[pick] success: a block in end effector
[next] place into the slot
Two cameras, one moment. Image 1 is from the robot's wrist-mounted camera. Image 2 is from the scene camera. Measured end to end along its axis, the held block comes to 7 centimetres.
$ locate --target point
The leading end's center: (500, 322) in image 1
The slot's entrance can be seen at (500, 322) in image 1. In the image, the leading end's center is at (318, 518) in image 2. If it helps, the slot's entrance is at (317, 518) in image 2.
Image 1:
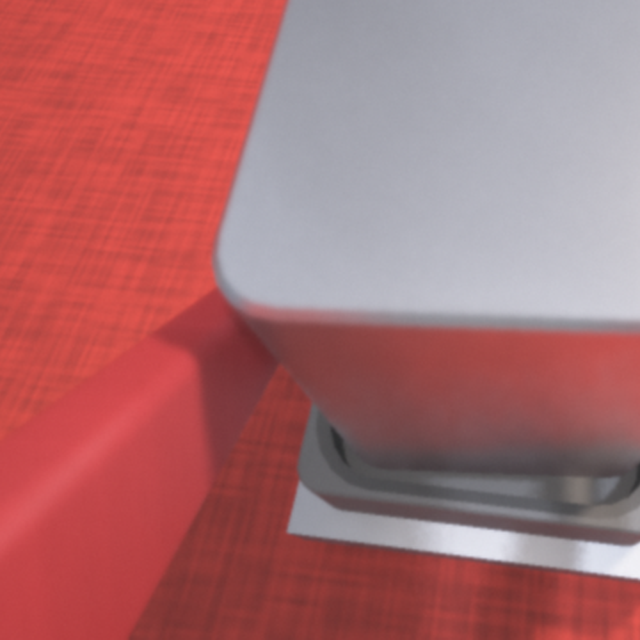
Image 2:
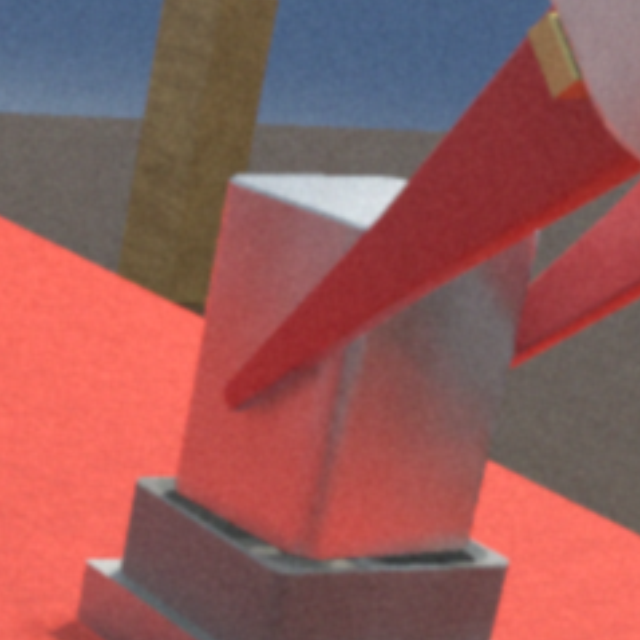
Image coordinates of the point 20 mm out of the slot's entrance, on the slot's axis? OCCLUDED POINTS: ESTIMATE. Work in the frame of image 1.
(502, 278)
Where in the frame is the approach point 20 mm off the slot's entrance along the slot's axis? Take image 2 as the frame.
(335, 431)
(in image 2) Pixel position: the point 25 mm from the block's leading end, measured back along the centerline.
(340, 407)
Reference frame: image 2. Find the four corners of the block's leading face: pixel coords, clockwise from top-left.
(165, 487), (334, 478), (476, 550), (300, 562)
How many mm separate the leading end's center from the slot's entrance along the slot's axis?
0.2 mm
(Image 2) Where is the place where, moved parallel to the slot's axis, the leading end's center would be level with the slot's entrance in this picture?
(318, 518)
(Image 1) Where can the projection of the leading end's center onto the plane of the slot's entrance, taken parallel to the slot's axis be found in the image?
(500, 322)
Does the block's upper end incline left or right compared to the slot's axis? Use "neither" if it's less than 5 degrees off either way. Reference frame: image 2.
neither
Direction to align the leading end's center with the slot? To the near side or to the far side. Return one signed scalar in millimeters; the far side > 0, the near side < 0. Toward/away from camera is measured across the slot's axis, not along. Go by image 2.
0.1
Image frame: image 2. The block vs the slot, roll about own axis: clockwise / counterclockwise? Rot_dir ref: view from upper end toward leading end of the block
counterclockwise
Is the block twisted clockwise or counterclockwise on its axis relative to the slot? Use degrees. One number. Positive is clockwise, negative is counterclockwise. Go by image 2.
-4
